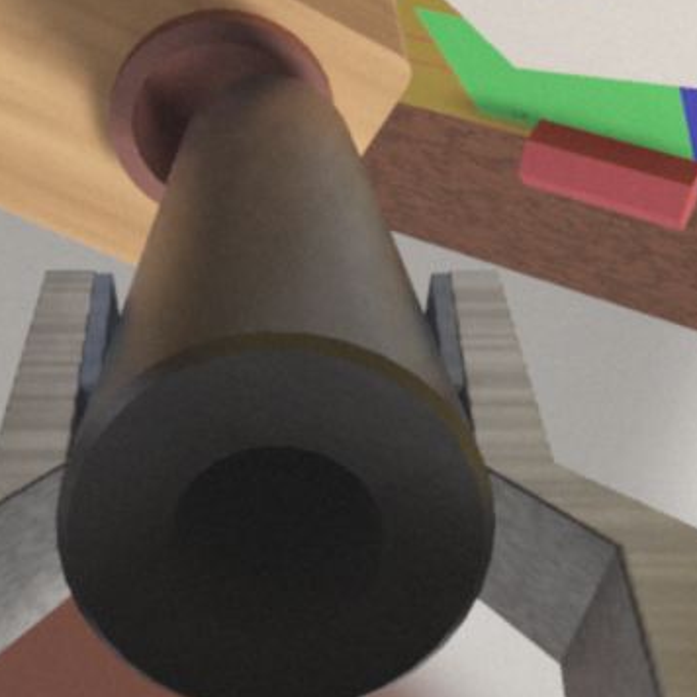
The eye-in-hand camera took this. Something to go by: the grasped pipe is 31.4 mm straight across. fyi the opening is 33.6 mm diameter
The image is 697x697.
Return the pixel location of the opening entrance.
(222, 128)
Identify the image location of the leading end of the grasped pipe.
(267, 163)
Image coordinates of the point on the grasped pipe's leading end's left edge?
(180, 158)
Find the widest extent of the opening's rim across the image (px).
180
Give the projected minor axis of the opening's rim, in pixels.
161
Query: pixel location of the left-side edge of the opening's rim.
(132, 123)
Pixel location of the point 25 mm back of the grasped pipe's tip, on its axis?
(268, 195)
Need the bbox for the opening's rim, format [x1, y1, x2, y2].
[132, 43, 311, 205]
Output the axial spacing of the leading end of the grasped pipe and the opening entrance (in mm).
10
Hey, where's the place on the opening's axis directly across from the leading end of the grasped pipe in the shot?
(220, 156)
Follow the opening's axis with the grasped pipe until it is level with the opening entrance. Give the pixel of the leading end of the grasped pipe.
(268, 135)
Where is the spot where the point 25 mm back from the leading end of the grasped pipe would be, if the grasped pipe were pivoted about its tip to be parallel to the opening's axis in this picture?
(266, 239)
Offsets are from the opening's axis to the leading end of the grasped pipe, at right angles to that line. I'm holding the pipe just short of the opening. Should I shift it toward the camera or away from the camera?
I should shift it toward the camera.
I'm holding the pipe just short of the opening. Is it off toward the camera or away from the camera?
It's off away from the camera.
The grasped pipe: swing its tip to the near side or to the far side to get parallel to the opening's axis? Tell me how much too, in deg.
17.7 degrees to the near side
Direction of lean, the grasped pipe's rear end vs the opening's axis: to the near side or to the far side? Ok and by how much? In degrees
17.7 degrees to the near side
